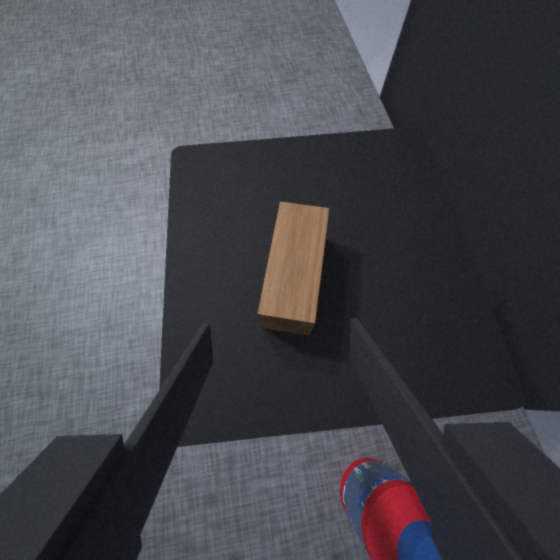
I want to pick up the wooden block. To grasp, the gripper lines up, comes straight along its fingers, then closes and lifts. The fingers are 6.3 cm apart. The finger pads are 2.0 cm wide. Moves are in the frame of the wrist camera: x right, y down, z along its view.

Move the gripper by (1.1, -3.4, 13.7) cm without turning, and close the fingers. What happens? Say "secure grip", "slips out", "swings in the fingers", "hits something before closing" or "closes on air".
secure grip

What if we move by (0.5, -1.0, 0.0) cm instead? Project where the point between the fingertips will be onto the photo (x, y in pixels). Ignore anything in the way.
(291, 319)

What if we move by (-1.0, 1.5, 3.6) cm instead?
(263, 353)

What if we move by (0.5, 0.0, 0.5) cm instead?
(291, 337)

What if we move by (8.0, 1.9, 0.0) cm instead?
(454, 381)

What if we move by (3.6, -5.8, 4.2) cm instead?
(341, 229)

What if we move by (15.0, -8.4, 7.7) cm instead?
(487, 202)

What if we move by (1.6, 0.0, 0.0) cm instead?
(316, 340)

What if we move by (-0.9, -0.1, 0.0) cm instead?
(261, 338)
